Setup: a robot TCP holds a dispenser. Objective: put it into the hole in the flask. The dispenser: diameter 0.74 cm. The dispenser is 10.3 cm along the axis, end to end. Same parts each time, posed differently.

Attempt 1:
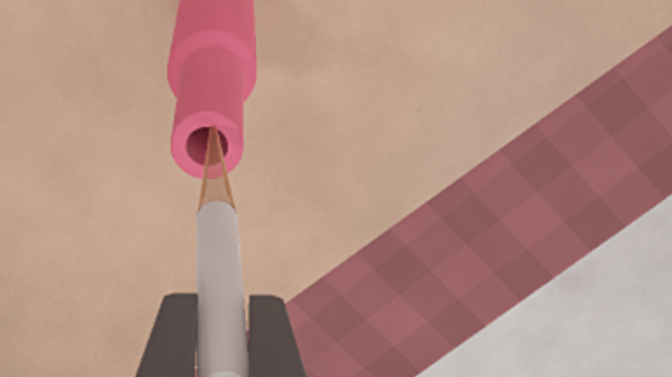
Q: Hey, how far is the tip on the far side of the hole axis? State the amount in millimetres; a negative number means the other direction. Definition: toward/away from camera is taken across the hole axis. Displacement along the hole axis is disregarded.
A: -4.7
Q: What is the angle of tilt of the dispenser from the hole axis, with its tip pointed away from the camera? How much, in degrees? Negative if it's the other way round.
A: 0.9
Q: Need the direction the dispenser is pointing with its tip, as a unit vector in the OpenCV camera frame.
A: [0.01, -0.43, 0.90]
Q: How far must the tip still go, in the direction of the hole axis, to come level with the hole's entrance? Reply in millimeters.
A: 0.2 mm

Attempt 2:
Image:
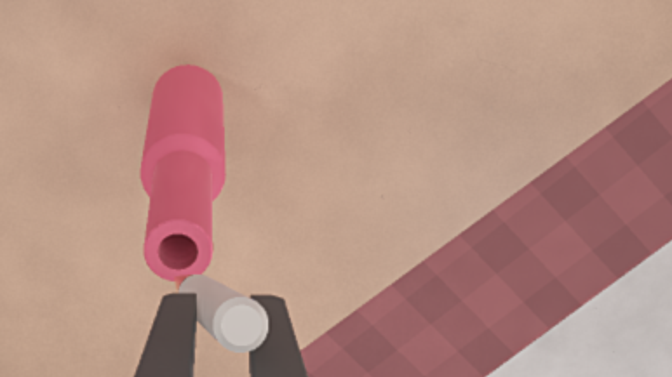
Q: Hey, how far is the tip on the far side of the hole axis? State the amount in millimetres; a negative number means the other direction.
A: 1.8
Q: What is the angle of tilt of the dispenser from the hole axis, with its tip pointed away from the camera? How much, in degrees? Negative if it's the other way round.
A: 23.8
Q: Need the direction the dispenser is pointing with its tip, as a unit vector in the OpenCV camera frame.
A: [-0.09, -0.01, 1.00]
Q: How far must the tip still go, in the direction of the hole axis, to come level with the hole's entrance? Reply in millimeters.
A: 10.8 mm

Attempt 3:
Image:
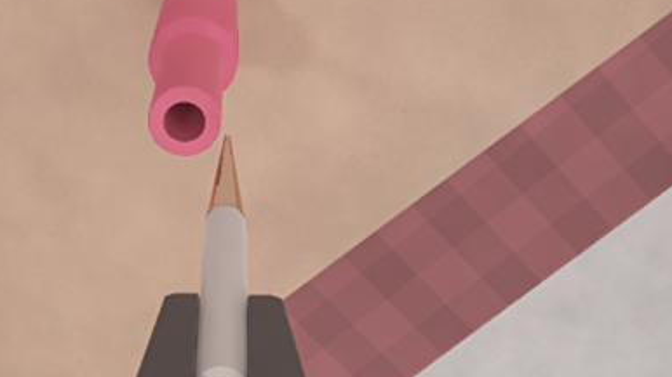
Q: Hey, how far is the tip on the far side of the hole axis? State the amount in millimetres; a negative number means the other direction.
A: 2.3
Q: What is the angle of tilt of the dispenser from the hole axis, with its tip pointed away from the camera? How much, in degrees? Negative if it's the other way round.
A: 0.0
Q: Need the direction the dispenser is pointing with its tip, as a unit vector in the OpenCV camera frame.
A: [0.04, -0.41, 0.91]
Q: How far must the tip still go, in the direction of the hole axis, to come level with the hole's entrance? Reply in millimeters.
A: 1.7 mm

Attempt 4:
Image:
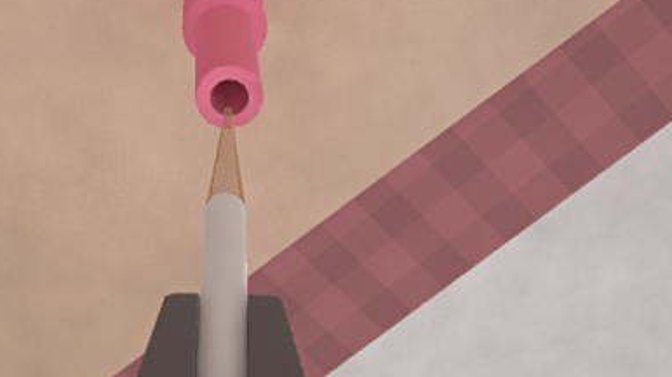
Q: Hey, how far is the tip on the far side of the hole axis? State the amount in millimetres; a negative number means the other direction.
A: -6.6
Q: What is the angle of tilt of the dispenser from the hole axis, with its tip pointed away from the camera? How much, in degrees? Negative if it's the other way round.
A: 0.2
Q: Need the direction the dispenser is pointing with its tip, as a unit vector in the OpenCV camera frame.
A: [0.04, -0.48, 0.88]
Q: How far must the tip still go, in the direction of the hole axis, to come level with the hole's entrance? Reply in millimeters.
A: 23.3 mm

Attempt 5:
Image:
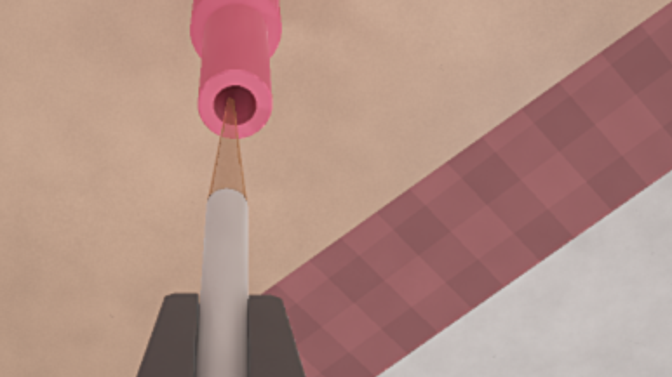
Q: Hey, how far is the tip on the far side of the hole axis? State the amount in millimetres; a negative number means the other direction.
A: -1.2
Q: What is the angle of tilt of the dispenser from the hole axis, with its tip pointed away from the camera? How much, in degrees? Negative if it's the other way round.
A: -1.6
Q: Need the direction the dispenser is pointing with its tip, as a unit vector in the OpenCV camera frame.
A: [0.05, -0.50, 0.86]
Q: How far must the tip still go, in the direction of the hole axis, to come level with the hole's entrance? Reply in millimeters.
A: 0.4 mm

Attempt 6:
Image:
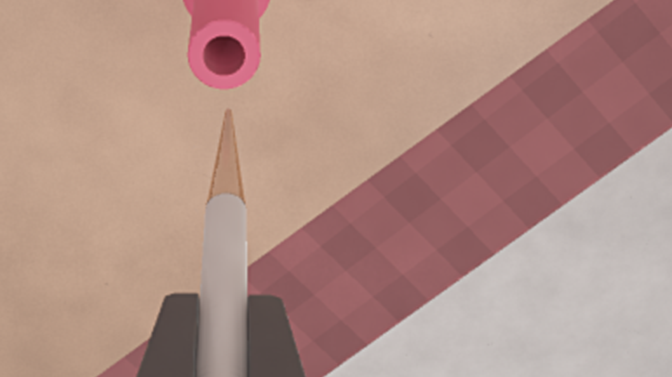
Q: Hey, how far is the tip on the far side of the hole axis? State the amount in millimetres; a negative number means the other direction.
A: 9.1
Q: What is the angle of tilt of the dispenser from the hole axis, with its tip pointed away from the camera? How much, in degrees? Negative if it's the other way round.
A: 0.3
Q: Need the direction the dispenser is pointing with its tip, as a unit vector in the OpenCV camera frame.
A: [0.05, -0.47, 0.88]
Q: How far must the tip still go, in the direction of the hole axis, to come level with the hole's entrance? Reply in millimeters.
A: 10.8 mm

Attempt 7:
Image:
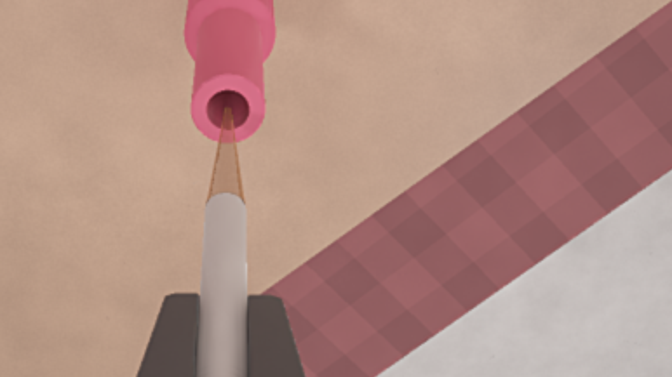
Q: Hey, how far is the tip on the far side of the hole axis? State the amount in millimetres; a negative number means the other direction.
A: 0.0
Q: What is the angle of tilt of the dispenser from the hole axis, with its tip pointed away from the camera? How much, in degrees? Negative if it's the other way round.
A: 0.0
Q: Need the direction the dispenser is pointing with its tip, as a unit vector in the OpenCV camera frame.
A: [0.04, -0.48, 0.88]
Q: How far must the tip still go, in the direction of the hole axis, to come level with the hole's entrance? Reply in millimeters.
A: 0.2 mm

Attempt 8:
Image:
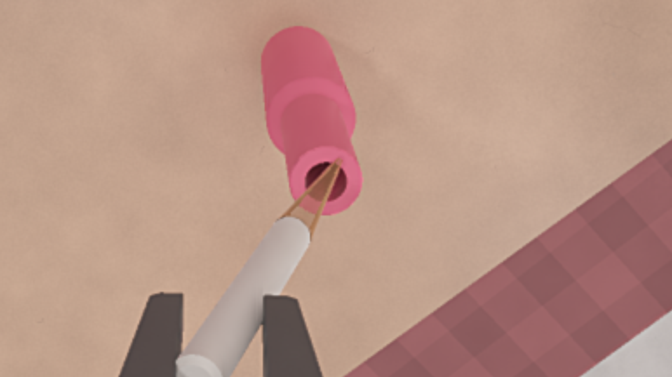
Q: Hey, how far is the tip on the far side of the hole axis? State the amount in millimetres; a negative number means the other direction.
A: -4.9
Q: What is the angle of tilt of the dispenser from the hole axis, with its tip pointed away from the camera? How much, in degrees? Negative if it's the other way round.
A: 4.7
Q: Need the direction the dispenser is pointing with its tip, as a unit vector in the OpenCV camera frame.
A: [0.32, -0.34, 0.89]
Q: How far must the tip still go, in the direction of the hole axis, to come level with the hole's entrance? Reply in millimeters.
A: 2.5 mm
